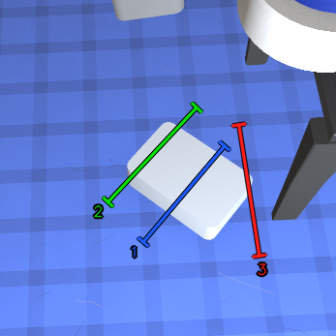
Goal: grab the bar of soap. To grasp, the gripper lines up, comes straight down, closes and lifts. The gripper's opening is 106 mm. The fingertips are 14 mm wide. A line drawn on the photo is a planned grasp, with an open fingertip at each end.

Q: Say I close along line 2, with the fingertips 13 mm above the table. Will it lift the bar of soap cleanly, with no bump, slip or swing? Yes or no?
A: Yes
